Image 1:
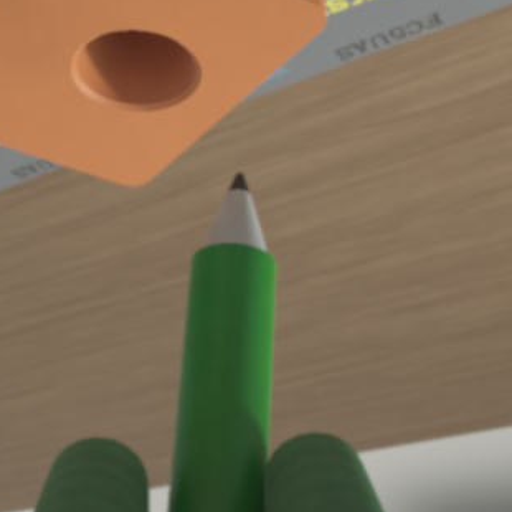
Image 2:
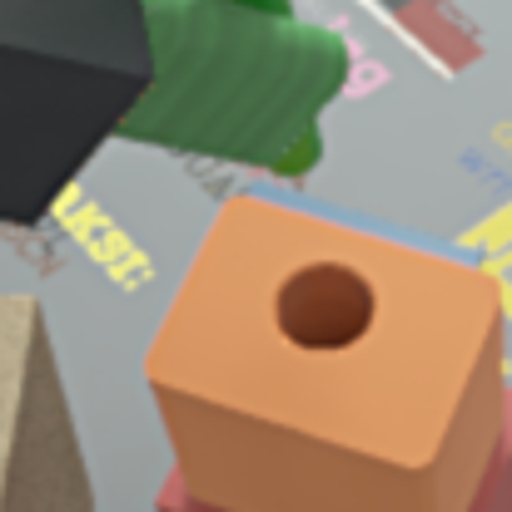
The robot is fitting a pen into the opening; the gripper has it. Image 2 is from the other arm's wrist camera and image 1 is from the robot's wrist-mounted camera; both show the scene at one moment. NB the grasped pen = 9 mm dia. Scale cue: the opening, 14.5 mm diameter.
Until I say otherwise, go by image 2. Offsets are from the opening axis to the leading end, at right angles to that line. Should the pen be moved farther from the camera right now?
No
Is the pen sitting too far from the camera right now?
Yes
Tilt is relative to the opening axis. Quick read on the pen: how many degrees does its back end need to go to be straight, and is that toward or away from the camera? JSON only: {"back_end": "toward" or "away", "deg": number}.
{"back_end": "away", "deg": 4}
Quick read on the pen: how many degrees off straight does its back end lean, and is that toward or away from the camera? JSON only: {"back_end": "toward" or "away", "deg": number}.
{"back_end": "toward", "deg": 4}
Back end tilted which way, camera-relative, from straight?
Toward the camera.
